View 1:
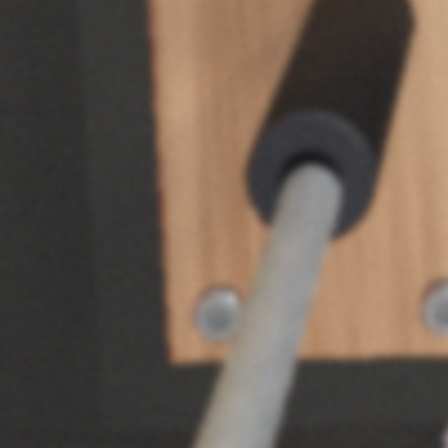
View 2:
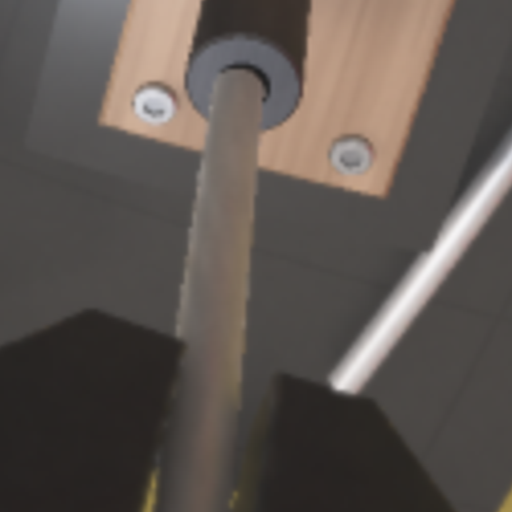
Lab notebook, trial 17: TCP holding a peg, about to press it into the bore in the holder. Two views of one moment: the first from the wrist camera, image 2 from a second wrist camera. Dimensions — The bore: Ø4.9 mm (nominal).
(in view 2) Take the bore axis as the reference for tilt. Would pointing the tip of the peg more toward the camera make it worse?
No
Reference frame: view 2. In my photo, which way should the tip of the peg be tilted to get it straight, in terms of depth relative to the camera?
Toward the camera
